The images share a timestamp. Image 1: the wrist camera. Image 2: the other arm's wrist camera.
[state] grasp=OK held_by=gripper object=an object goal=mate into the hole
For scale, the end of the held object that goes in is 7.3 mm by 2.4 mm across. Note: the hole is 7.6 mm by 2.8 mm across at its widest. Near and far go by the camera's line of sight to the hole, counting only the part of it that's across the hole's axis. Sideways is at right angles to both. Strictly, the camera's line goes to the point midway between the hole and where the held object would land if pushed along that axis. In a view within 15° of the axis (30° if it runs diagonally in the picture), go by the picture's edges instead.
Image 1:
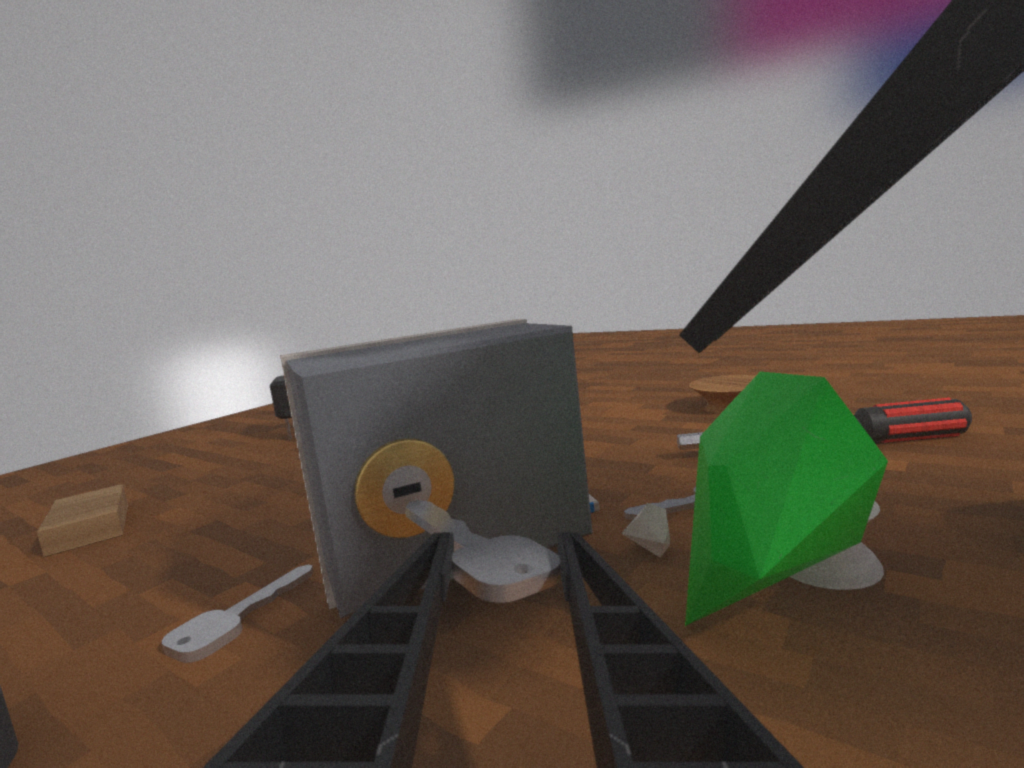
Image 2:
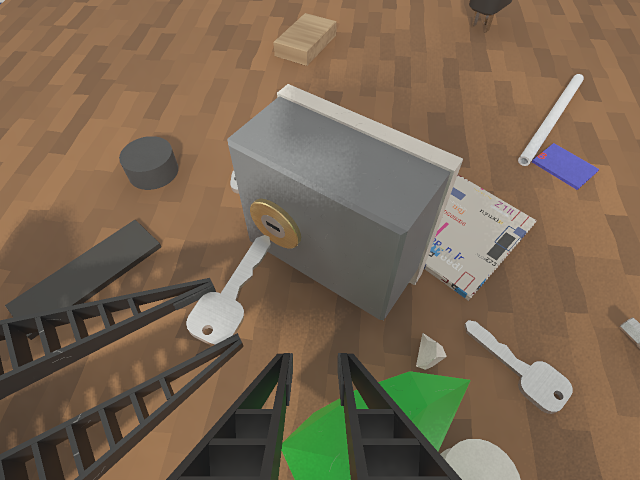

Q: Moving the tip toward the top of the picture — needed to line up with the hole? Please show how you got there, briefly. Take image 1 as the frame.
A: Tip at x=413, y=505, hole at x=407, y=489
Gap along the axis ≈ 4.6 mm
Pushed straight in, it lands at x=409, y=500
Its miss has a component of 10.3 px toward the bottom of the picture
Scale that way ≈ 3.62 px/mm
Offset = 10.3 / 3.62 = 2.8 mm
Answer: yes
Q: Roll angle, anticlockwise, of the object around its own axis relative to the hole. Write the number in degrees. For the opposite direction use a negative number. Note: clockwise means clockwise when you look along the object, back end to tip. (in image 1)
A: -7
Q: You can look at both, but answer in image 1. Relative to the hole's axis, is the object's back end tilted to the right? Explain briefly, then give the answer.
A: Tip at x=413, y=505
50 mm back along its center line: x=529, y=581
If it were straight, that would be at x=485, y=592
The difference has a component of 47.2 px to the right
At about 5.05 px/mm, that's 47.2 / 5.05 = 9.3 mm
Its back end leans asin(9.3 / 50) = 11° that way, so its tip points to the left
Answer: yes
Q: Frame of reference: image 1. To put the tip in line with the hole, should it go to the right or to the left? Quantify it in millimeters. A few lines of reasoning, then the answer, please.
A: Tip at x=413, y=505, hole at x=407, y=489
Gap along the axis ≈ 4.6 mm
Pushed straight in, it lands at x=409, y=500
Its miss has a component of 1.6 px to the right
Scale that way ≈ 3.71 px/mm
Offset = 1.6 / 3.71 = 0.4 mm
Answer: 0.4 mm left
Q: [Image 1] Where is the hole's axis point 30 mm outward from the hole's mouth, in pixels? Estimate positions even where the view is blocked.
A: x=441, y=529
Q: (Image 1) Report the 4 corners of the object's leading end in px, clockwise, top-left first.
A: x=409, y=501, x=417, y=500, x=417, y=509, x=409, y=510
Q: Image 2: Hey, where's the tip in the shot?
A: x=267, y=237
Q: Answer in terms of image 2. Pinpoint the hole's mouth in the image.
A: x=273, y=226
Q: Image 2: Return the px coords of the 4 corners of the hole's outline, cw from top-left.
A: x=266, y=220, x=279, y=228, x=280, y=232, x=266, y=224
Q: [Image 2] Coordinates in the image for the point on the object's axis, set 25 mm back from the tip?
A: x=238, y=283
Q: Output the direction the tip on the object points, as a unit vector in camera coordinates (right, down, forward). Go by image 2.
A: [0.41, -0.75, 0.51]
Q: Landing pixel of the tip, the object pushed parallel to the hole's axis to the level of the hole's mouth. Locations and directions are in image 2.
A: x=273, y=230
